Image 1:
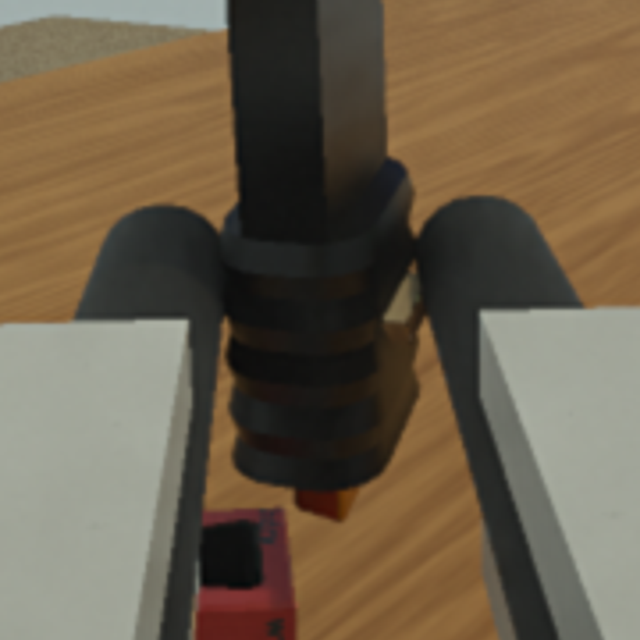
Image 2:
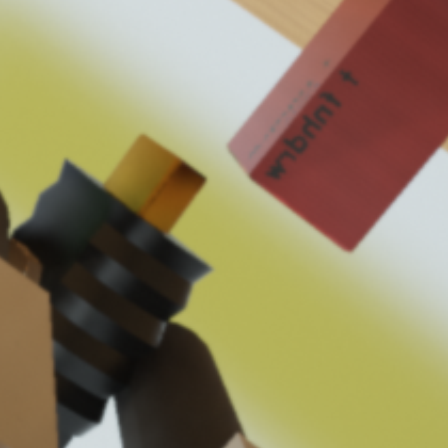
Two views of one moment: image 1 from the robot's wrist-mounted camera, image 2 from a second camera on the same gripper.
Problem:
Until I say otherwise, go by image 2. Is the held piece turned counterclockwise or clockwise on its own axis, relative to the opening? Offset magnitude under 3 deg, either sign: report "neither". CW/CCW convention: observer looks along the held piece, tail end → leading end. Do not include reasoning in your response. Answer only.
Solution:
clockwise

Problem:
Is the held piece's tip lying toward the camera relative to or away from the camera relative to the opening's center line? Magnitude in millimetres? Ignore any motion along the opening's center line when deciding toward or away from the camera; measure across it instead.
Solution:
away, 2.3 mm

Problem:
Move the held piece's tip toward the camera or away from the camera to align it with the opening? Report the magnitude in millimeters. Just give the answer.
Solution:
toward, 2.3 mm

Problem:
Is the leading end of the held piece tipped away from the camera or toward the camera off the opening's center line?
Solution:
away

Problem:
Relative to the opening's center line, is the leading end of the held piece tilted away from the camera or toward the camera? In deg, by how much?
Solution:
away, 5.7 deg

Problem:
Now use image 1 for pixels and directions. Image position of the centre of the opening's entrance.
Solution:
[220, 554]

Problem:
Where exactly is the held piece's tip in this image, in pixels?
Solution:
[332, 488]

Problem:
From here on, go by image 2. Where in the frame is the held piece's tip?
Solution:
[176, 156]

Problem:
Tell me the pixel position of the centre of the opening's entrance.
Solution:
[282, 198]

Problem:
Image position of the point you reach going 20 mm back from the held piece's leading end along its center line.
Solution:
[62, 313]

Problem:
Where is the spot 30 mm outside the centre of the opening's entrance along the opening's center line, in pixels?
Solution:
[97, 424]

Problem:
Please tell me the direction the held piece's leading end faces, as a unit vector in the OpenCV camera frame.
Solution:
[0.58, -0.81, -0.05]

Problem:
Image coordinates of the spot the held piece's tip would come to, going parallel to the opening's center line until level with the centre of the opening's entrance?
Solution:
[197, 130]

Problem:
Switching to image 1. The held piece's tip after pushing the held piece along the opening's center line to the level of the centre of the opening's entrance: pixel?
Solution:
[333, 524]
